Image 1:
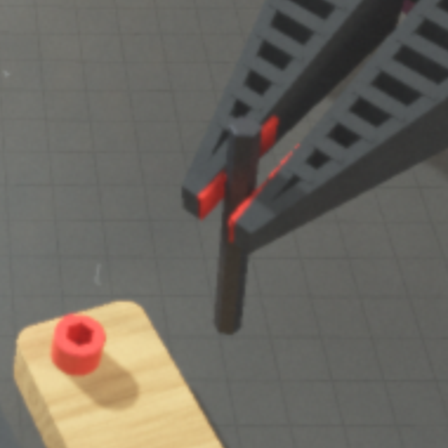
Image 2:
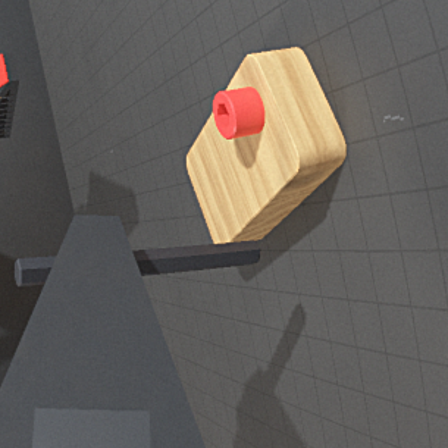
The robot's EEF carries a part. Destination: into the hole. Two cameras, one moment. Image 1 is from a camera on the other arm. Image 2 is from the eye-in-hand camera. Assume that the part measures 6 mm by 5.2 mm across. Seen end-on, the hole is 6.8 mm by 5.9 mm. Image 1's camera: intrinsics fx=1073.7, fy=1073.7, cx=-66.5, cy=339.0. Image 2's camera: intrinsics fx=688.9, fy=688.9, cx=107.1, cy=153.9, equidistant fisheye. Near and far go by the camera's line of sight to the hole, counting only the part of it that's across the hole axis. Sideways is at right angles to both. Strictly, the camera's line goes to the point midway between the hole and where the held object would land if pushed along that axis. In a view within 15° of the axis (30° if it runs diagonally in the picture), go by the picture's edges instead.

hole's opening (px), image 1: (80, 334)
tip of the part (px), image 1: (227, 326)
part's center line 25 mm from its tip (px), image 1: (234, 246)
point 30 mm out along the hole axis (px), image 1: (99, 247)
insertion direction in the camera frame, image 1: [-0.02, 0.57, 0.82]
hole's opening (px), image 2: (223, 115)
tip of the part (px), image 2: (254, 252)
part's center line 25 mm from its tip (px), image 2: (157, 261)
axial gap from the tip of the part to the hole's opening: 0.6 mm
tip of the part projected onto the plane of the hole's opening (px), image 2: (257, 251)
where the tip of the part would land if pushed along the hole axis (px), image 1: (226, 328)
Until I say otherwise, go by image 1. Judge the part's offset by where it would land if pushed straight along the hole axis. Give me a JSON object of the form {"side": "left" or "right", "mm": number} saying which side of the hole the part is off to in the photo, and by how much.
{"side": "right", "mm": 30.0}
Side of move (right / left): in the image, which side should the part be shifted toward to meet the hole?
Left
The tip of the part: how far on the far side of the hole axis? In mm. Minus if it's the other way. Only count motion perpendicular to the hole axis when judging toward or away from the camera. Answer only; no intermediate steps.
+13.5
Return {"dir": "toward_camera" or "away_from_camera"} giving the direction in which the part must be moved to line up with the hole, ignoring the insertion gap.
{"dir": "toward_camera"}
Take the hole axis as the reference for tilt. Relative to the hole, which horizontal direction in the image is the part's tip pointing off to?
Right
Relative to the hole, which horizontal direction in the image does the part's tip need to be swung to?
Left
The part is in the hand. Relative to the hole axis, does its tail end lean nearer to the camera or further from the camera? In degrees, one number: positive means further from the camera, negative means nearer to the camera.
+2
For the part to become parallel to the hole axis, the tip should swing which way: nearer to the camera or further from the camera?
further
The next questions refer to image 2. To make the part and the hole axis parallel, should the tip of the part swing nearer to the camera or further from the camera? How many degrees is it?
6° nearer
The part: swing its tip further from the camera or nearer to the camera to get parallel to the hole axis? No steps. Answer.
nearer
